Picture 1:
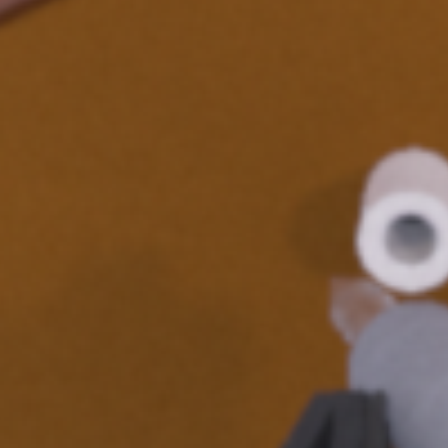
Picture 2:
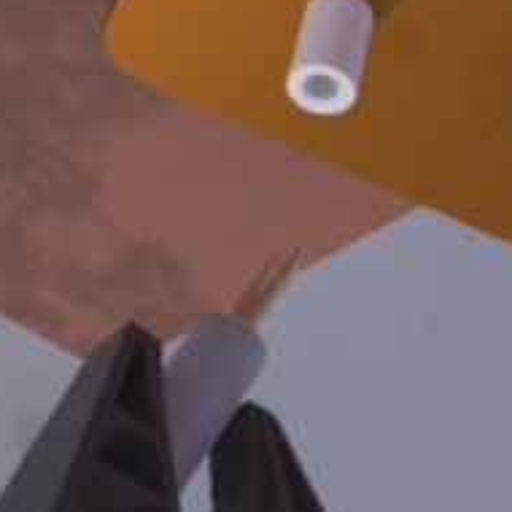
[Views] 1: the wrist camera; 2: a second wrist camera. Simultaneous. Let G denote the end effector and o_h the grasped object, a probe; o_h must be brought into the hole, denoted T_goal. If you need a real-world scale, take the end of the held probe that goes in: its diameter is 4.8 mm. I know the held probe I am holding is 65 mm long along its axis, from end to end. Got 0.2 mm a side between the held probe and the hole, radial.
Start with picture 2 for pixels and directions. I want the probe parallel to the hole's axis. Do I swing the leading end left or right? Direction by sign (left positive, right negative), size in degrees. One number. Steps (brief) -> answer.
Leading end at (299, 243)
30 mm back along its center line: (202, 384)
If it were straight, that would be at (254, 433)
The difference has a component of 61.5 px left
At about 8.01 px/mm, that's 61.5 / 8.01 = 7.7 mm
Its back end leans asin(7.7 / 30) = 15° that way, so its leading end points right
Answer: +15
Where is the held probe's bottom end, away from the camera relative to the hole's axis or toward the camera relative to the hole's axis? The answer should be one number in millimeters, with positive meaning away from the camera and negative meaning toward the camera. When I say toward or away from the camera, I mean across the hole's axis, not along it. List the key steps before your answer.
Picture 2: leading end at (299, 243), hole at (321, 89)
Picture 1: leading end at (334, 281), hole at (410, 241)
Let g be the gap along the axis, d the offset away from picture 2's camera, and s the offset to the right in picture 2
s ≈ 2.1 mm
In picture 2 it looks 20.9 mm out along the axis: 0.75 g + 0.66 d = 20.9
In picture 1 it looks 4.0 mm out along the axis: 0.3 g - 0.65 d + 0.7 s = 4.0
Solving: g = 22.3 mm, d = 6.4 mm
Answer: +6.4
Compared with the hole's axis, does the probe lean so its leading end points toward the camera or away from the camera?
Away
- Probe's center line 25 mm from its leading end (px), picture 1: (425, 378)
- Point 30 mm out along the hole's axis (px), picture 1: (400, 351)
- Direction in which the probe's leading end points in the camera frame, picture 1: [-0.37, -0.32, 0.87]
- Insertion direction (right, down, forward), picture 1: [-0.05, -0.35, 0.93]
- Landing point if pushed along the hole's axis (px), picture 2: (328, 122)
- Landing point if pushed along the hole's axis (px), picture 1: (348, 206)
